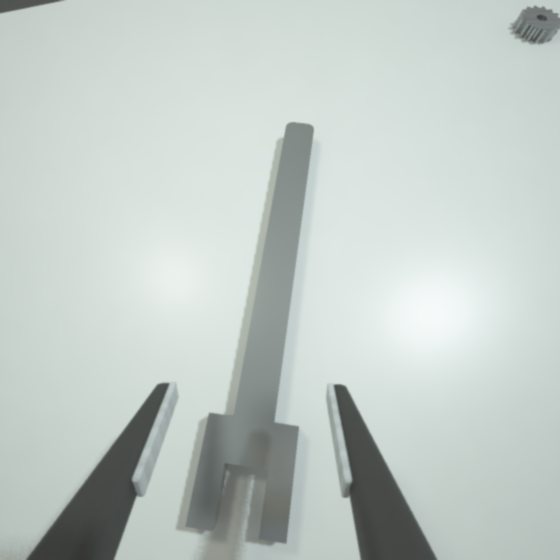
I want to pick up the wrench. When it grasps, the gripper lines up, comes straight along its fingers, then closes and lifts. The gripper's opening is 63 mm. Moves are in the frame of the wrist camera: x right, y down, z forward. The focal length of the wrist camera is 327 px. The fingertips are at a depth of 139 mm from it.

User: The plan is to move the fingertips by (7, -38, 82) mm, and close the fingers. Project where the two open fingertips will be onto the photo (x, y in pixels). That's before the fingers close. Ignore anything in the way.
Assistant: (226, 292) and (319, 293)

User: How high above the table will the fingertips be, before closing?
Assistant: 11 mm

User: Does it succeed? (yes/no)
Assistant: yes
